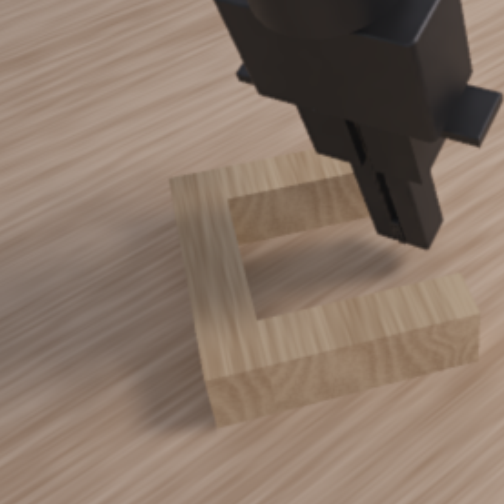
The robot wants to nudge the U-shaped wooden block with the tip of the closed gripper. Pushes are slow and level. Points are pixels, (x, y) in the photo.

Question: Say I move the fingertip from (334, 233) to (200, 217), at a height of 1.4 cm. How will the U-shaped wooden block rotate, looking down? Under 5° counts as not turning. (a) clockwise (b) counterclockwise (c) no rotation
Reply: b
